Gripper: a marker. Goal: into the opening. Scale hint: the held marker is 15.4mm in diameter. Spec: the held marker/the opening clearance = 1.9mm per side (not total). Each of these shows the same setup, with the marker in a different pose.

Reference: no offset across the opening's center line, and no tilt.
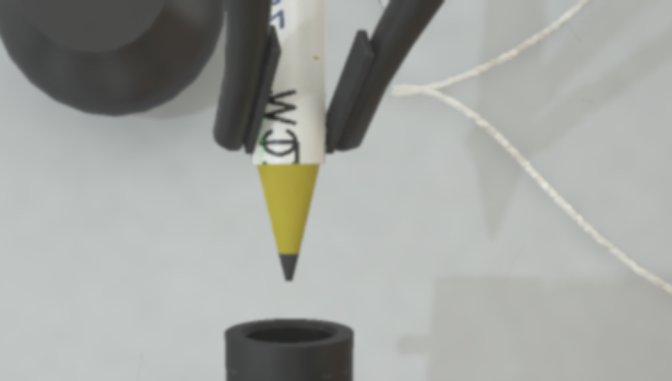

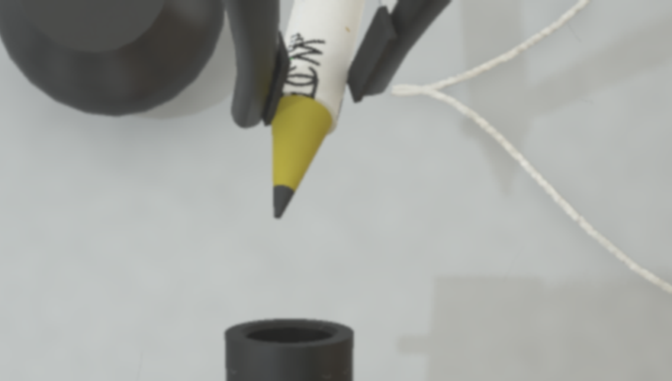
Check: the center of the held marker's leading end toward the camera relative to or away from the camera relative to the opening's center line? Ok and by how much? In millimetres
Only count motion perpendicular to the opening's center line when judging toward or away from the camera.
Toward, 7.7 mm
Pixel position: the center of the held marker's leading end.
(277, 217)
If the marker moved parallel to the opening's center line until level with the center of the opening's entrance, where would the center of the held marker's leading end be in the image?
(278, 339)
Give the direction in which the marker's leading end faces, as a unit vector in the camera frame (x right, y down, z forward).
[-0.21, 0.92, -0.32]

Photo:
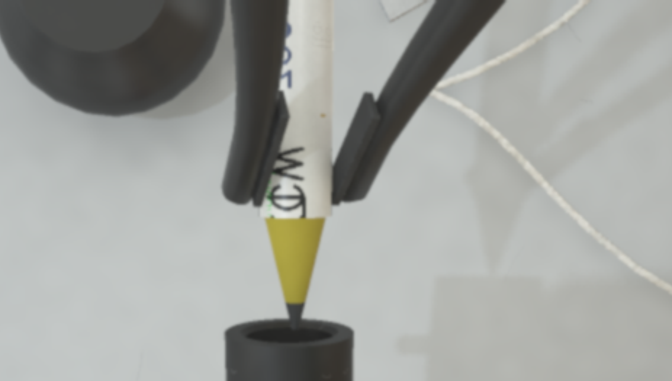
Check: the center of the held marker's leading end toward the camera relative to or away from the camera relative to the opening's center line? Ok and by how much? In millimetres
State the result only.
Away, 0.4 mm
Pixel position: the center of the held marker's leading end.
(295, 328)
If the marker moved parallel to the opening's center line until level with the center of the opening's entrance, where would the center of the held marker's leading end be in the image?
(295, 331)
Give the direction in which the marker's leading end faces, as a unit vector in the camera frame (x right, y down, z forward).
[0.00, 0.97, 0.23]

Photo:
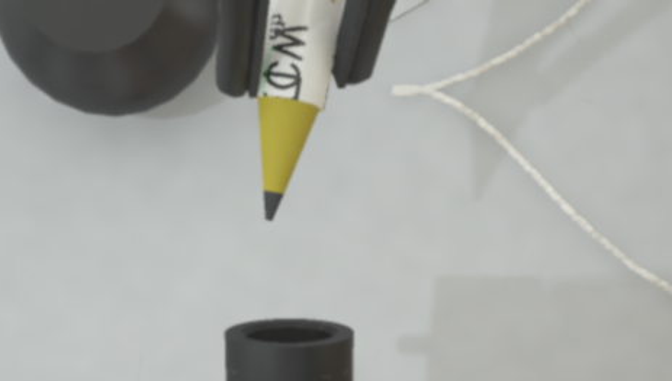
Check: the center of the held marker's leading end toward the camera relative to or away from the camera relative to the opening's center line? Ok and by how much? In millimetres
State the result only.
Away, 2.8 mm
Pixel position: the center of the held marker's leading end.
(268, 220)
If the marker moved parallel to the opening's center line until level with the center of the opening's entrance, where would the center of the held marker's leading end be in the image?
(269, 328)
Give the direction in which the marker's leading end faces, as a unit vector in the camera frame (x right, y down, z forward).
[-0.17, 0.97, 0.17]

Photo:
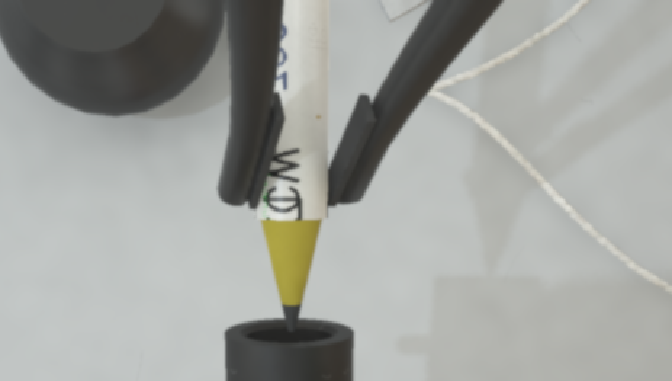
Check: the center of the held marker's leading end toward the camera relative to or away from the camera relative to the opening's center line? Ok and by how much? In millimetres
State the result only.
0.0 mm
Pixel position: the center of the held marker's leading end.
(291, 330)
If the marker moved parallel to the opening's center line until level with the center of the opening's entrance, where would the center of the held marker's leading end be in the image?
(291, 331)
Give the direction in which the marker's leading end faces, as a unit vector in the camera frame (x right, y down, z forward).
[0.00, 0.97, 0.23]

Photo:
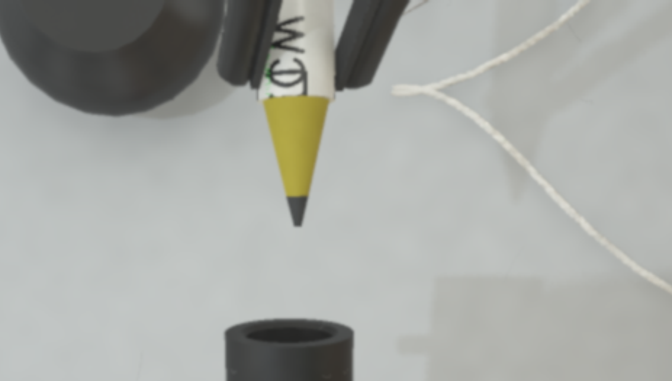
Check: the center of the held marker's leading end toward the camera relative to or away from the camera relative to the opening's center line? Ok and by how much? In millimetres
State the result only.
Toward, 6.3 mm
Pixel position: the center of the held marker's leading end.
(297, 227)
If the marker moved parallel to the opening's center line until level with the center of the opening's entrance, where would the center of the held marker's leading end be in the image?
(297, 338)
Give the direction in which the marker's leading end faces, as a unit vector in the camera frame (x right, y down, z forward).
[0.02, 0.99, 0.17]

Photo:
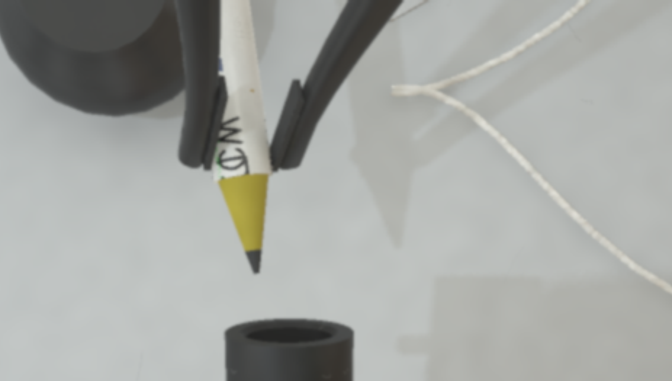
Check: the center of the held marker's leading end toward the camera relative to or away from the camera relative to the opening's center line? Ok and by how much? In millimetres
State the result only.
Away, 31.7 mm
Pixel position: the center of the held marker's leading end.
(256, 273)
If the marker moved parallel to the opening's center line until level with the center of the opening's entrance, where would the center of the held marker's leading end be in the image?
(257, 305)
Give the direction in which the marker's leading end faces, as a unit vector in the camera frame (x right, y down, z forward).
[0.14, 0.98, 0.11]

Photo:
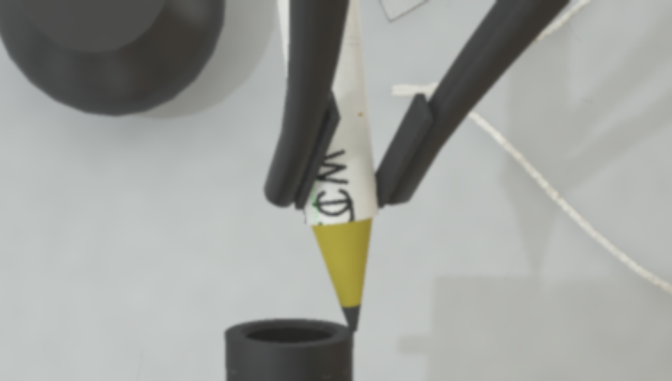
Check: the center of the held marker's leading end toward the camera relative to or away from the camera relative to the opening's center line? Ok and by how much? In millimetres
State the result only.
Toward, 0.7 mm
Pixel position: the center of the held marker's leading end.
(353, 331)
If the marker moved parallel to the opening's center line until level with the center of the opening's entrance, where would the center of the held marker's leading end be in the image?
(353, 332)
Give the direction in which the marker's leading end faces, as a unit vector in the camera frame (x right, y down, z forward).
[0.13, 0.96, 0.26]
